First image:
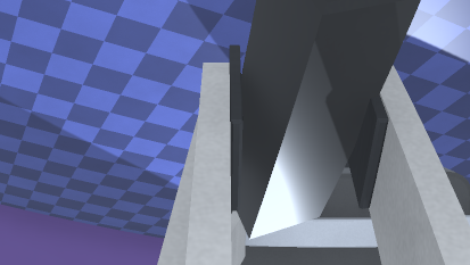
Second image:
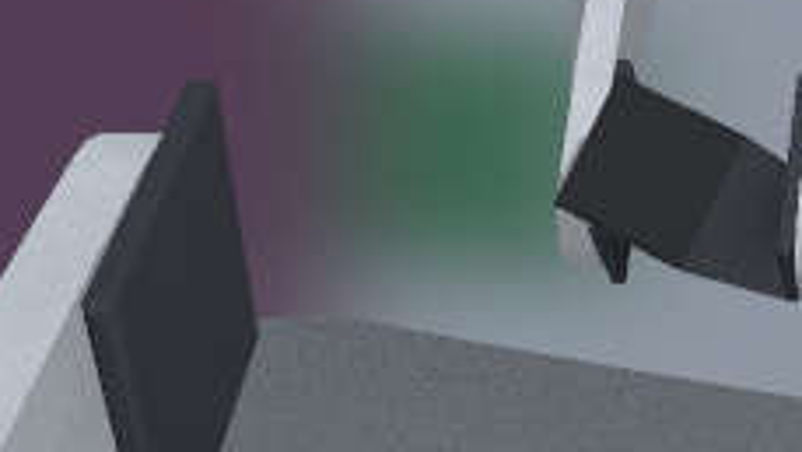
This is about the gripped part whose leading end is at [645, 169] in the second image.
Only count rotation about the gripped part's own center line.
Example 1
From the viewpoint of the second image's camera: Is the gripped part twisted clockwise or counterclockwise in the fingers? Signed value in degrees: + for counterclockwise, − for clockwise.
-21
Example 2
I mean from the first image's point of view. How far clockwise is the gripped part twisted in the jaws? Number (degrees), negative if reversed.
-21
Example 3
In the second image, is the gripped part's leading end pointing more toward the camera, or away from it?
Toward
